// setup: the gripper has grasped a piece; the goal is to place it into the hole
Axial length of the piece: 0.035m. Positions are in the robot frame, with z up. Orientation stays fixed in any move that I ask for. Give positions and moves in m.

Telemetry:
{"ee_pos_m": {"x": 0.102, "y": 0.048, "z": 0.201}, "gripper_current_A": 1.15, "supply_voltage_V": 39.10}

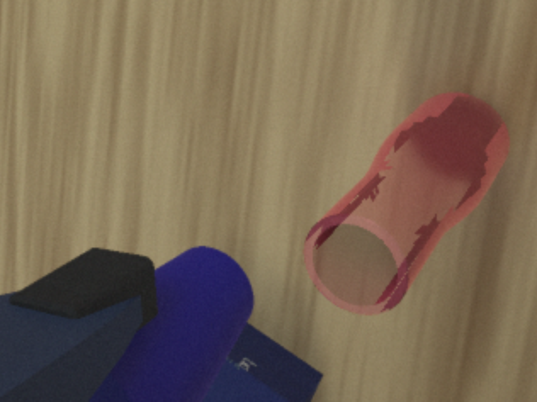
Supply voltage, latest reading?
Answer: 39.10 V

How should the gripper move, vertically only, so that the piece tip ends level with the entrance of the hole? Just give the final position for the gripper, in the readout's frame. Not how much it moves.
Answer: {"x": 0.102, "y": 0.048, "z": 0.139}
